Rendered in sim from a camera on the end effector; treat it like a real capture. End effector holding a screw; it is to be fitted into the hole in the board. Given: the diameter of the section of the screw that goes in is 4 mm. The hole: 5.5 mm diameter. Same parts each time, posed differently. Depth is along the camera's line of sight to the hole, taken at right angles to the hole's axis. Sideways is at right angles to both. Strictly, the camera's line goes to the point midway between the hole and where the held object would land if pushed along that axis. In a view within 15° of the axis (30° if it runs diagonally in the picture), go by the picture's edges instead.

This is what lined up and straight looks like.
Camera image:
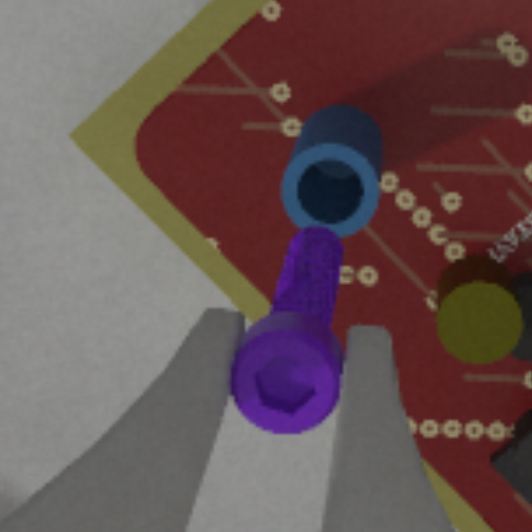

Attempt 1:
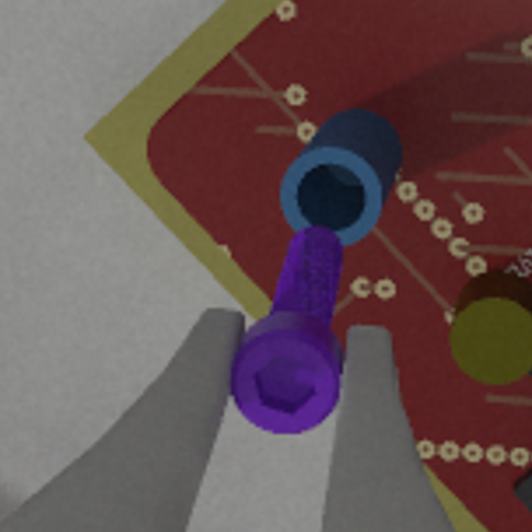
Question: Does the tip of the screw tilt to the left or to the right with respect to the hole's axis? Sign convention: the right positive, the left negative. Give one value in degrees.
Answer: -5

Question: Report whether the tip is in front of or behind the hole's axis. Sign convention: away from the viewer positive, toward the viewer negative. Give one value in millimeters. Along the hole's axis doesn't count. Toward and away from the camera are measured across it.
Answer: +1

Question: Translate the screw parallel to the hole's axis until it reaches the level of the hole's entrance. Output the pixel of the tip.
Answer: (337, 212)

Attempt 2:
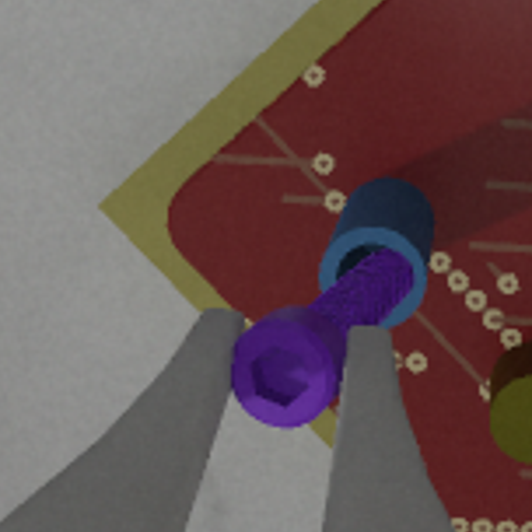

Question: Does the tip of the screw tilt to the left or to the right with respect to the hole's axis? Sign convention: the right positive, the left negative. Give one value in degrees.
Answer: +10

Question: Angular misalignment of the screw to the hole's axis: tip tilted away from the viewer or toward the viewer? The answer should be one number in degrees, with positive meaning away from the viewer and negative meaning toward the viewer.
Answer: +1

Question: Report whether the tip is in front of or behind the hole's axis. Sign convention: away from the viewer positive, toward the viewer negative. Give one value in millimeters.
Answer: -2

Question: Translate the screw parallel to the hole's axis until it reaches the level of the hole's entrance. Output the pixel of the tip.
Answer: (393, 254)

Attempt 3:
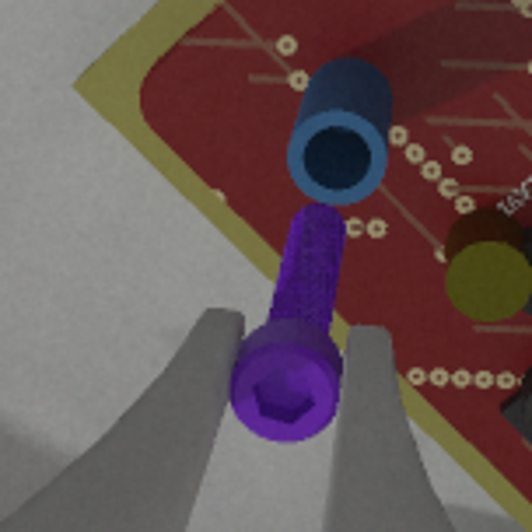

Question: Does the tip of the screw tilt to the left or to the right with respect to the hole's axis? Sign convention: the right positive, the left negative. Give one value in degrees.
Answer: 0

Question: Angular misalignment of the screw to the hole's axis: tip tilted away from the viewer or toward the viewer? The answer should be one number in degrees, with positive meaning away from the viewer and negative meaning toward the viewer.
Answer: 0

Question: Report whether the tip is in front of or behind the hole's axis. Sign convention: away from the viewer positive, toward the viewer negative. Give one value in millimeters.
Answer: 0

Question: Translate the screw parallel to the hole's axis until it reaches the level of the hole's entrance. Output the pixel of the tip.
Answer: (333, 158)

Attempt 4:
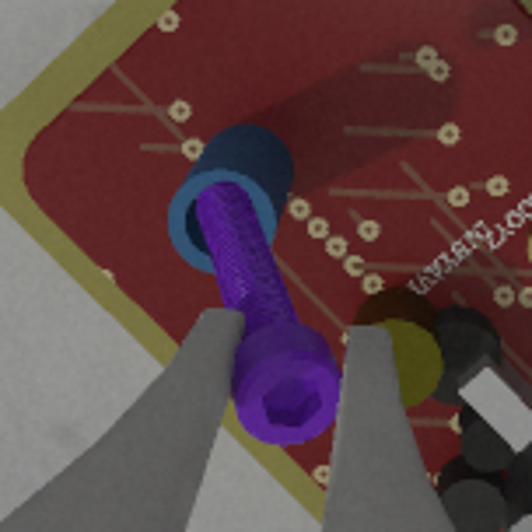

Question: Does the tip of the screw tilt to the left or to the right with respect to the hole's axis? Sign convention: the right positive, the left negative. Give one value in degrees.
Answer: -19

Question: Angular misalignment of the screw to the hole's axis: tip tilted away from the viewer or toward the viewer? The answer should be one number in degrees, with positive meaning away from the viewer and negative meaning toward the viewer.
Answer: -3

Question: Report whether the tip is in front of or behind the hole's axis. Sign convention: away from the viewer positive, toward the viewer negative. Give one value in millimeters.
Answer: -3

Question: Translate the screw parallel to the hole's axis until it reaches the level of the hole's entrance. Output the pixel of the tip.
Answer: (232, 185)

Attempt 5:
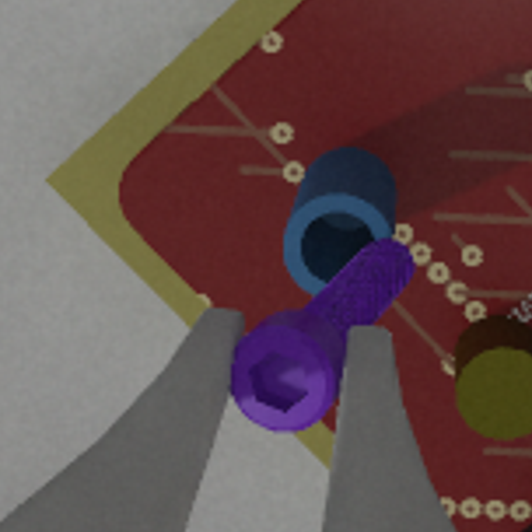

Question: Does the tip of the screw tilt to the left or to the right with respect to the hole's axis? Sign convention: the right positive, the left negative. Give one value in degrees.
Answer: +13

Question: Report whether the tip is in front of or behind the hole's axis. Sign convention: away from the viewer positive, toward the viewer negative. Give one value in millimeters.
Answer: 0

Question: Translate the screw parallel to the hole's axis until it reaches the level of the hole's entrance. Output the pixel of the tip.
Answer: (388, 255)

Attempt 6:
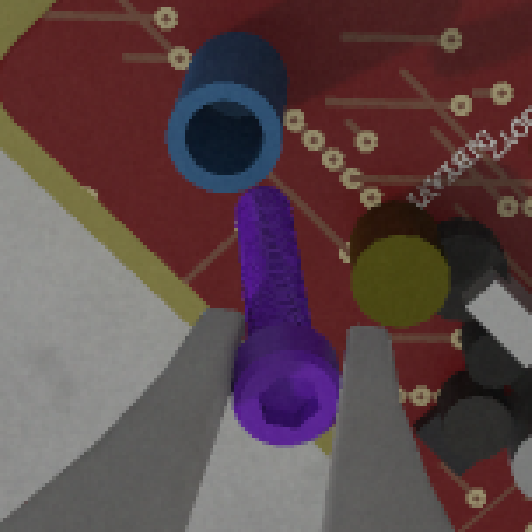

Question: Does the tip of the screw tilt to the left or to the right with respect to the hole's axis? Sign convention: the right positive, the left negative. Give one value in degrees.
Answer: -6

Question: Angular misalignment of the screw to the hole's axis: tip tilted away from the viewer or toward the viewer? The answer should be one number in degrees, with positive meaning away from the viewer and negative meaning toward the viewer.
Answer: -5

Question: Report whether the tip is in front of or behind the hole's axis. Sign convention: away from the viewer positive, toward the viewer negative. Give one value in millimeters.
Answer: +5

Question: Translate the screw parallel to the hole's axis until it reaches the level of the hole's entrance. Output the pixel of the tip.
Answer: (263, 207)

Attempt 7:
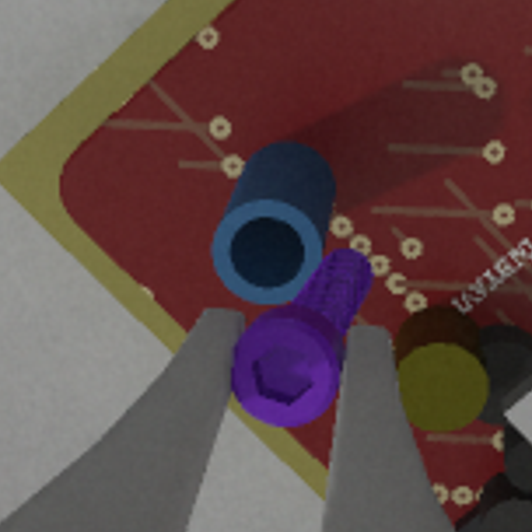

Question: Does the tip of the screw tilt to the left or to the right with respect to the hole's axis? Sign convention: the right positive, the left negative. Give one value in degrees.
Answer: +7

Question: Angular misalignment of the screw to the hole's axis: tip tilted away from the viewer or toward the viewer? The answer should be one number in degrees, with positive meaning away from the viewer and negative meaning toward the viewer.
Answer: +6

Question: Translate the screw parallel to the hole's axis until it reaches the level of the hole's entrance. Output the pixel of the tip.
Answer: (348, 263)
